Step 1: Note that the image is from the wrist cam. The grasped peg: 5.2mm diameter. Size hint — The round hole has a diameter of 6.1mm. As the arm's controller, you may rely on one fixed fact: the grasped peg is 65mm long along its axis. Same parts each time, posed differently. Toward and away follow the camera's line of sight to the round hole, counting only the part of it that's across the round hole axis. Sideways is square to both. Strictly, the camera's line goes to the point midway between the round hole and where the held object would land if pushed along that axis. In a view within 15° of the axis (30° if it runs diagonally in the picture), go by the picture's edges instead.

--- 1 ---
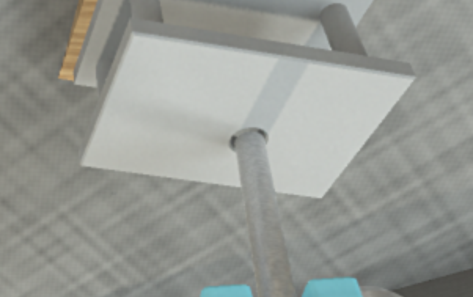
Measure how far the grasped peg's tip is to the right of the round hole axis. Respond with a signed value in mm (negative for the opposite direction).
0.1

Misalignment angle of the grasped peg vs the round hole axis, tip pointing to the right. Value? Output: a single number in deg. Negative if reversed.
3

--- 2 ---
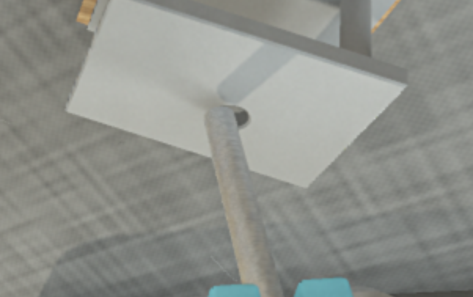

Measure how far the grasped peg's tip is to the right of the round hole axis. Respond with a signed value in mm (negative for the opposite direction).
-2.0

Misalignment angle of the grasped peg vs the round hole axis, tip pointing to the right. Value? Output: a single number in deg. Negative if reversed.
-16

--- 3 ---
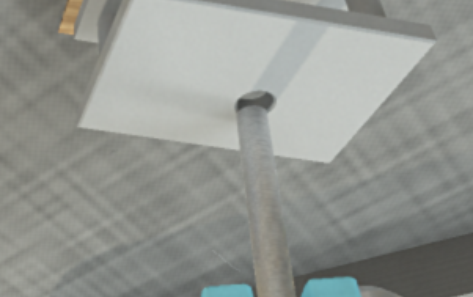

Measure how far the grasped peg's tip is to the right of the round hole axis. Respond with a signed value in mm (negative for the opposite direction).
-1.0

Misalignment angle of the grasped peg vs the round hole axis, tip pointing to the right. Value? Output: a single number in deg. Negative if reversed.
3

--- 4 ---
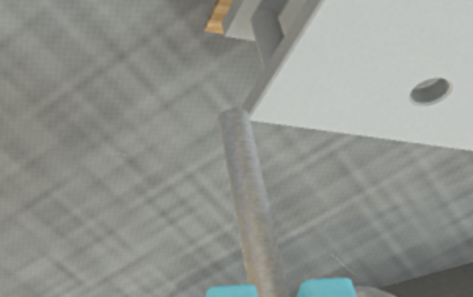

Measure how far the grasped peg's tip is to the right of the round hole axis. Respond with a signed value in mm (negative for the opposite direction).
-30.5

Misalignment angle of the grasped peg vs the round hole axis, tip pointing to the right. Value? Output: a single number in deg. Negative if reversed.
1

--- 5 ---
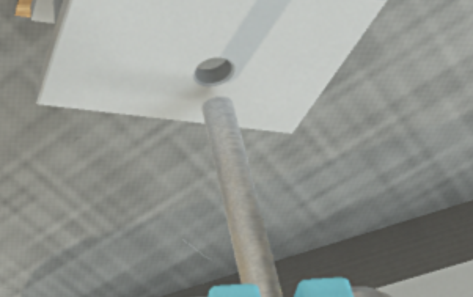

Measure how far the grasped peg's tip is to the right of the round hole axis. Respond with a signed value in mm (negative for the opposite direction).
-0.8
